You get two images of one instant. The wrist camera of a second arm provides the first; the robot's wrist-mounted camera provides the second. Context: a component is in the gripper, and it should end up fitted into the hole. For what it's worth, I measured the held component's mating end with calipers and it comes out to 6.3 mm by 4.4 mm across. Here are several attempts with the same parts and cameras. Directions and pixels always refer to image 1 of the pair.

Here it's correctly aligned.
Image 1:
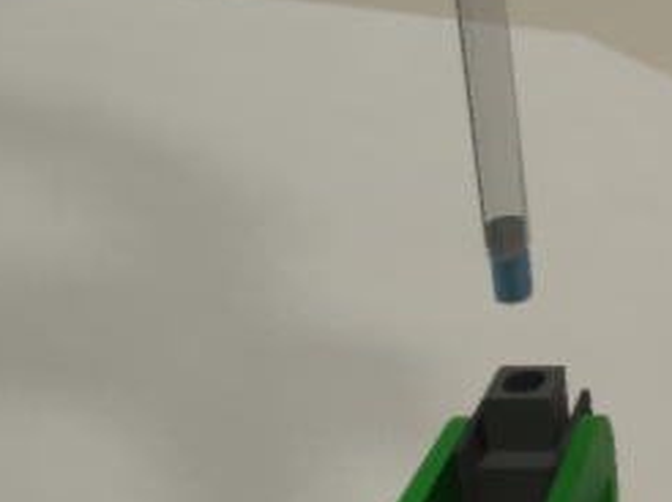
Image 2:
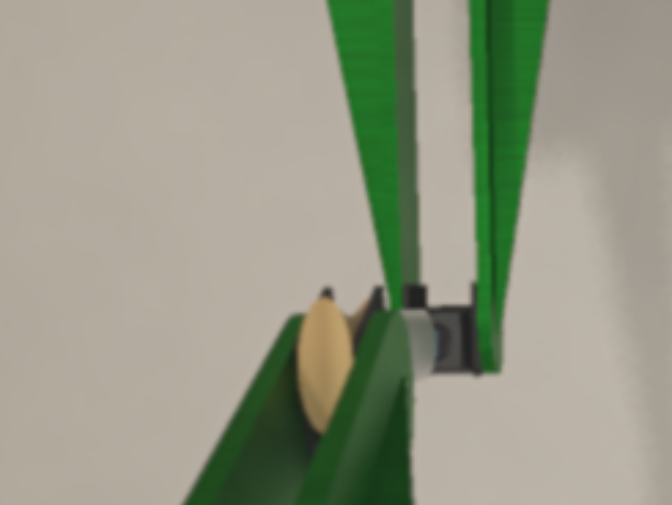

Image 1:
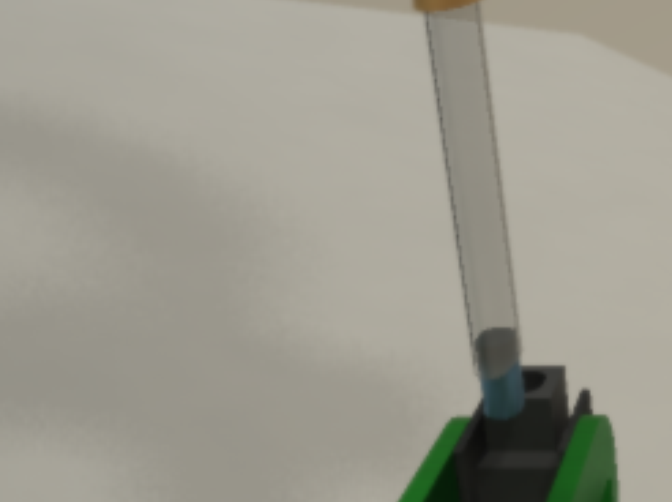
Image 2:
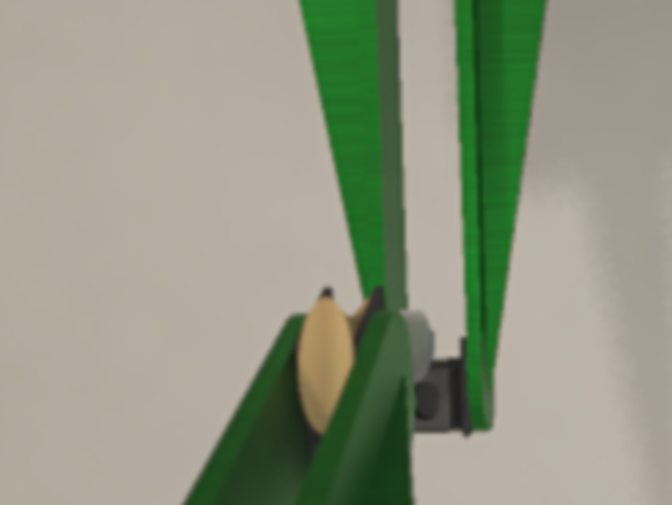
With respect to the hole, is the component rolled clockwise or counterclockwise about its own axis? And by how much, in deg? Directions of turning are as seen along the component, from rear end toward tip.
clockwise, 2°
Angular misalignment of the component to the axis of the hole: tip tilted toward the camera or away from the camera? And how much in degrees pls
0°
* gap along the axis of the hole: 1.0 mm

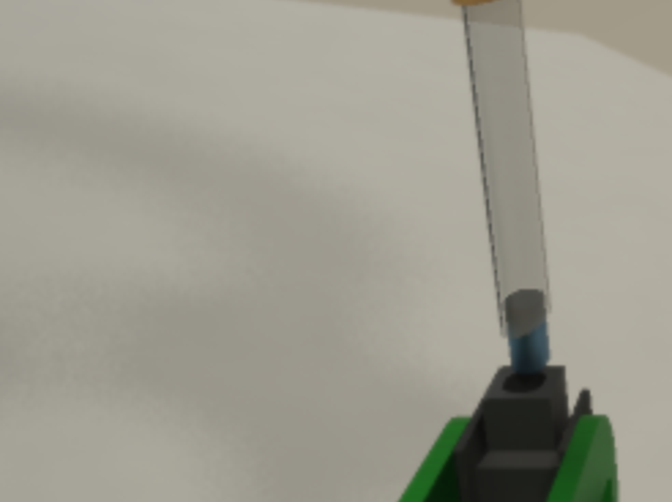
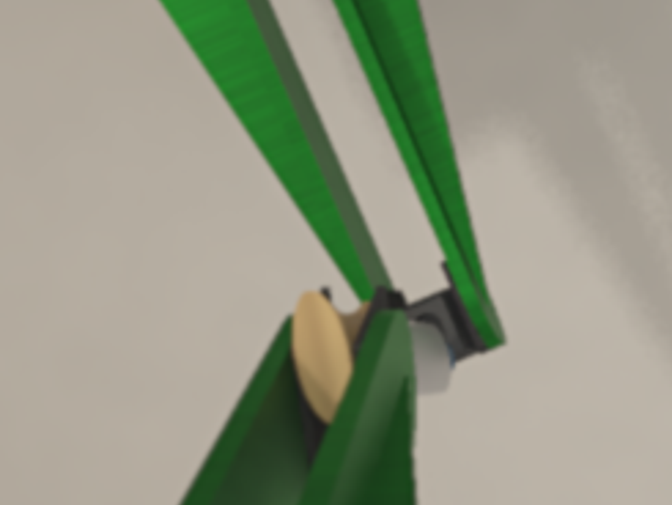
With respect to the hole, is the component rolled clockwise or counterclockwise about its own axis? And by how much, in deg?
clockwise, 11°
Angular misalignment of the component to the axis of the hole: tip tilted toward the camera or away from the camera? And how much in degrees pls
away, 4°
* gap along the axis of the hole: 0.3 mm

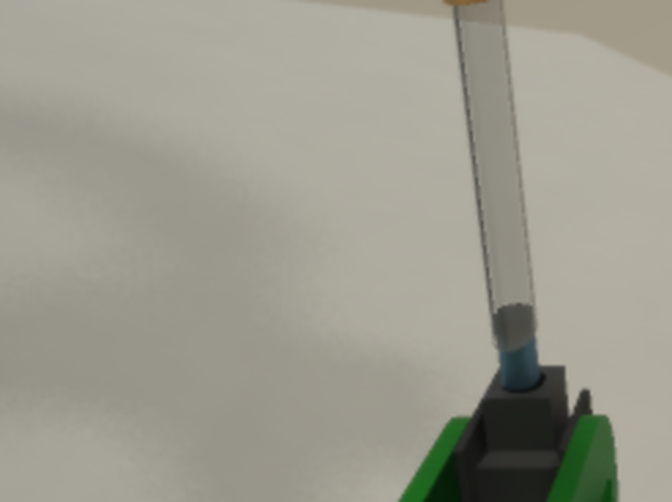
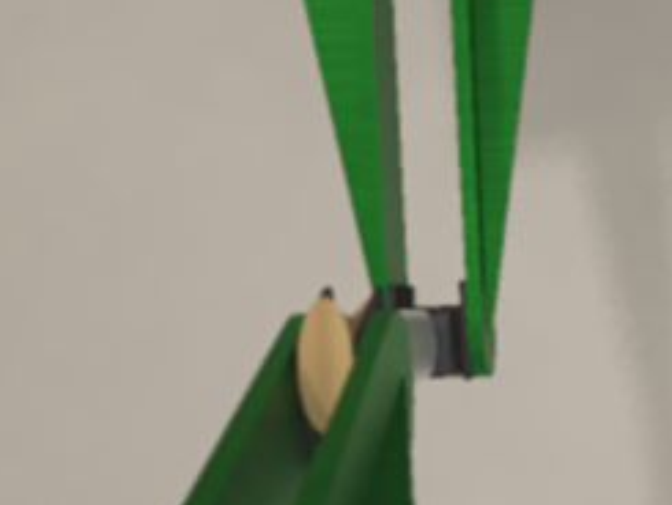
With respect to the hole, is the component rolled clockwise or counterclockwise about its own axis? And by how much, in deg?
clockwise, 1°
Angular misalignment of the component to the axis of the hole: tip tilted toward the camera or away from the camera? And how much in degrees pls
0°
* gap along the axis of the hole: 0.1 mm

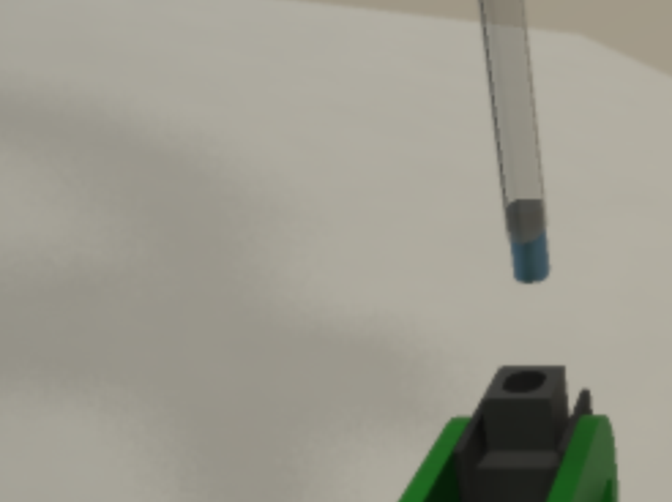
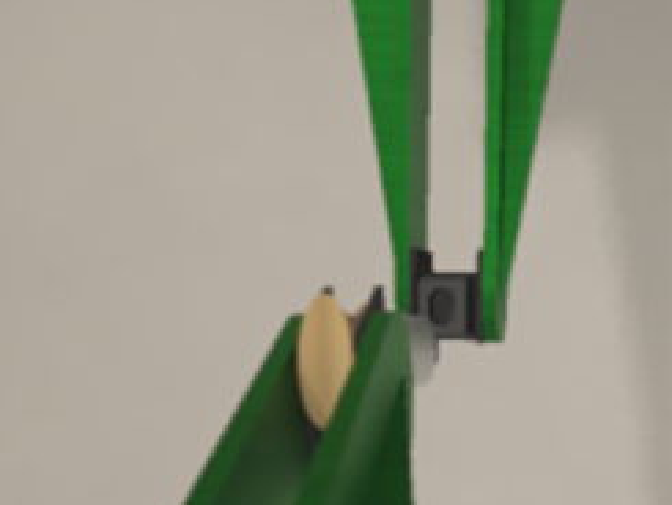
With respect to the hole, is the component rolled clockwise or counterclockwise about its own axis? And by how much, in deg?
counterclockwise, 3°
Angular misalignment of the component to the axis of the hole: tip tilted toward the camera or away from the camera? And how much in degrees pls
away, 1°
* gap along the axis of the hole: 11.9 mm

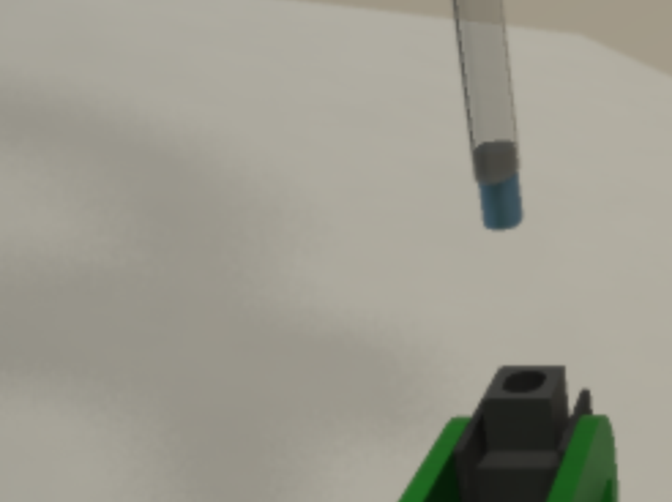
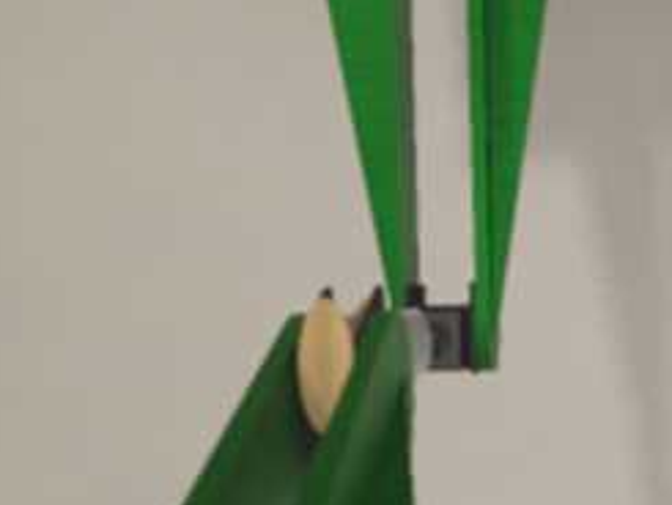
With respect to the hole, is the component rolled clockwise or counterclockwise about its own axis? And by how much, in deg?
0°
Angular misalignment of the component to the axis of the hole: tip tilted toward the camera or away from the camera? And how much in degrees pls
0°
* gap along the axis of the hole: 21.5 mm
